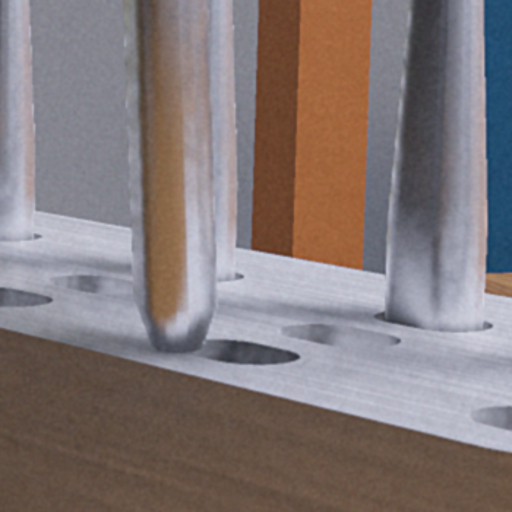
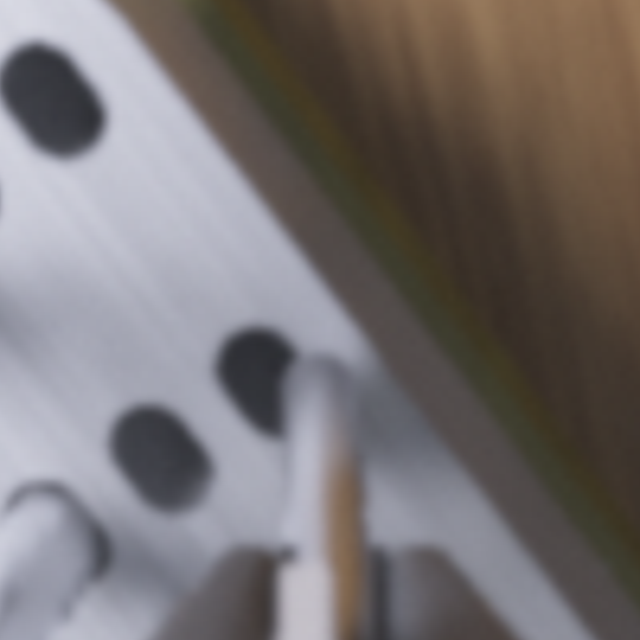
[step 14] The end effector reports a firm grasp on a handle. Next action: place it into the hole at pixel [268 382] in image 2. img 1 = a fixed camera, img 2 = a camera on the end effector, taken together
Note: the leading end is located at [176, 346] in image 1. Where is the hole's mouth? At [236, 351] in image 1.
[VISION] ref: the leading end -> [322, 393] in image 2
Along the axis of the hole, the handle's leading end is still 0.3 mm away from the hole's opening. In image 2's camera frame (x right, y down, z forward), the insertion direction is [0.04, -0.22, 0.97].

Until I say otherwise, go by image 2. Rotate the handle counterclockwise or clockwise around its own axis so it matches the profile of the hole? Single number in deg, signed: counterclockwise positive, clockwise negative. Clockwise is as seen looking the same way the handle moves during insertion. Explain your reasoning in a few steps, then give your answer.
Across its leading end, its midline runs from [301, 396] to [342, 391]
Matched to the hole, that would run from [305, 405] to [338, 381]
So it's rolled about 29° clockwise
Final answer: 29
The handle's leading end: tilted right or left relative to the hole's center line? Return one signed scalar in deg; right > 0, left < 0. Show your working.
Leading end at [322, 393]
50 mm back along its center line: [329, 568]
If it were straight, that would be at [290, 565]
The difference has a component of 39.3 px right
At about 13.41 px/mm, that's 39.3 / 13.41 = 2.9 mm
Its tail end leans asin(2.9 / 50) = 3° that way, so its leading end points left
Final answer: -3
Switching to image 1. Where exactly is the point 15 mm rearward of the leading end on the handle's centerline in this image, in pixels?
[171, 180]
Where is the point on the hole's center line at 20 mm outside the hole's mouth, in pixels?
[242, 130]
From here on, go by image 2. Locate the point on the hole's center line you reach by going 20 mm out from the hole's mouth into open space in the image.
[252, 439]
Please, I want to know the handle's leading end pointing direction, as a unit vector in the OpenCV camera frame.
[-0.02, -0.22, 0.97]
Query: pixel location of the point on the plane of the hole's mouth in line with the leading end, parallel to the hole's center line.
[322, 392]
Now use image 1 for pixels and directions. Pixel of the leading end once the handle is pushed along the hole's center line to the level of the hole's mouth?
[176, 349]
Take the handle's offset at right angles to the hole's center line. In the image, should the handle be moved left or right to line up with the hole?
Right
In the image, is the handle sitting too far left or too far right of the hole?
Left
